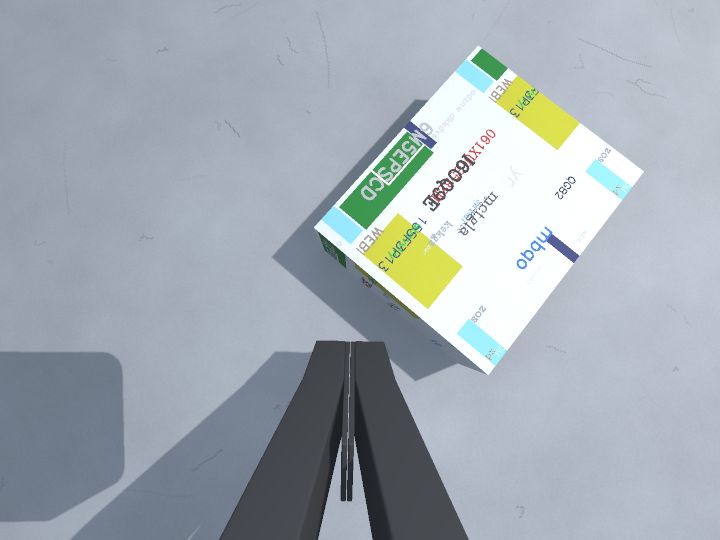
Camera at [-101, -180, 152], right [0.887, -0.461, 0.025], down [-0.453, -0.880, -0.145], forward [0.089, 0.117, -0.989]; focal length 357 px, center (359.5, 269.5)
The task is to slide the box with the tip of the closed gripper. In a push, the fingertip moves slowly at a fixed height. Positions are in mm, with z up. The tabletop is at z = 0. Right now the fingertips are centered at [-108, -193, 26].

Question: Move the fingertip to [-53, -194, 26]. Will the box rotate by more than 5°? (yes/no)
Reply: yes

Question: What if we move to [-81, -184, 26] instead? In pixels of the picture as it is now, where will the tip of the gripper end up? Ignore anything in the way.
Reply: [404, 306]

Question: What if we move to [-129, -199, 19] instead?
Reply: [304, 406]

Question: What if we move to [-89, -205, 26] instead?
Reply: [415, 372]

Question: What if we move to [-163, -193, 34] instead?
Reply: [189, 454]
